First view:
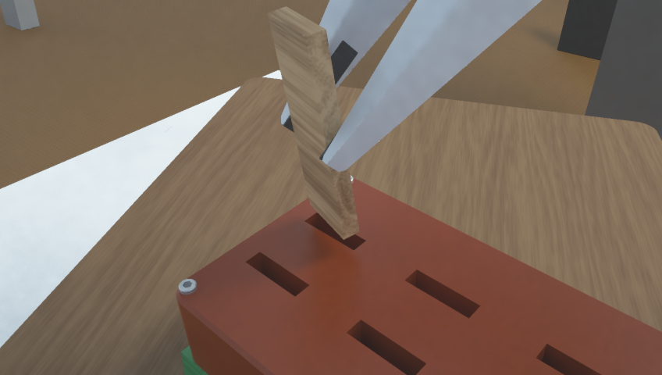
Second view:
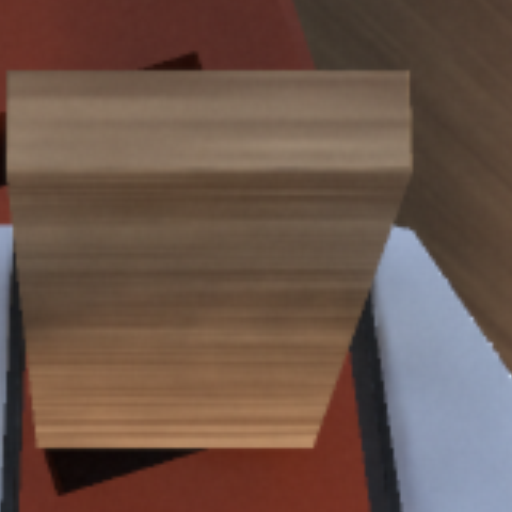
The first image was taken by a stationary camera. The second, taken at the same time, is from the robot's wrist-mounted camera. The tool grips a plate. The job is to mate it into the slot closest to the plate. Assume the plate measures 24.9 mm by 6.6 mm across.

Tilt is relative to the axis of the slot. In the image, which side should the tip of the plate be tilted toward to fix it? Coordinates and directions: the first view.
Left
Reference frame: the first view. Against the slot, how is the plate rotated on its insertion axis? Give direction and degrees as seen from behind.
Clockwise 17°
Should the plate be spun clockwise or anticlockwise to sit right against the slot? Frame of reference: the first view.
anticlockwise
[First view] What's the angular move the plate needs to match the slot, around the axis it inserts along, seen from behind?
17 degrees counterclockwise
